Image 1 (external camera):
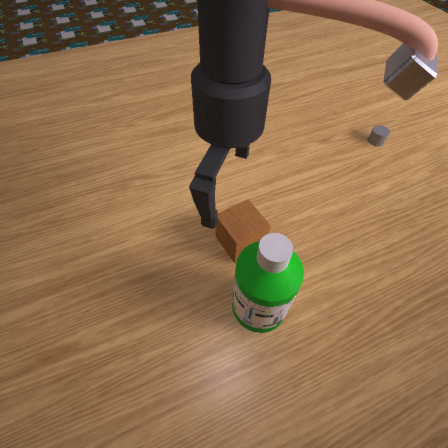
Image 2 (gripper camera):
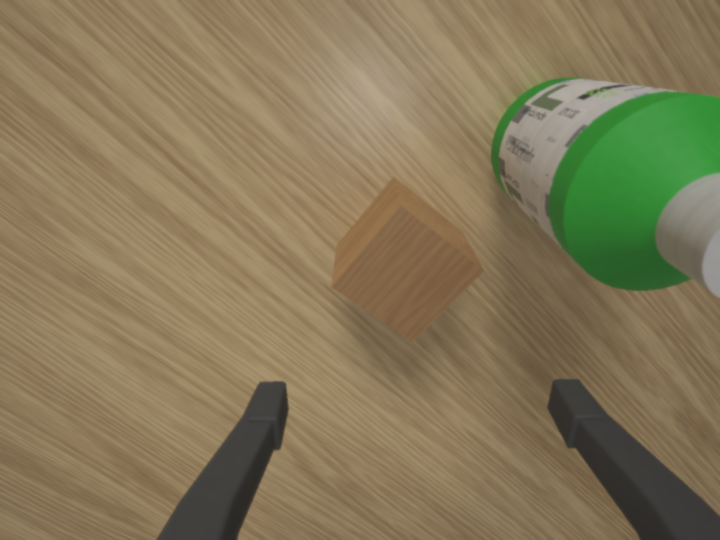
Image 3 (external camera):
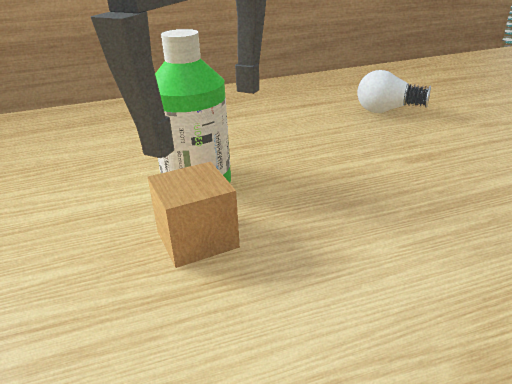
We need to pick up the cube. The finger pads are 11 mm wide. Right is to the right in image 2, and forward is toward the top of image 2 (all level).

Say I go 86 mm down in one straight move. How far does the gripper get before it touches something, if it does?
All the way
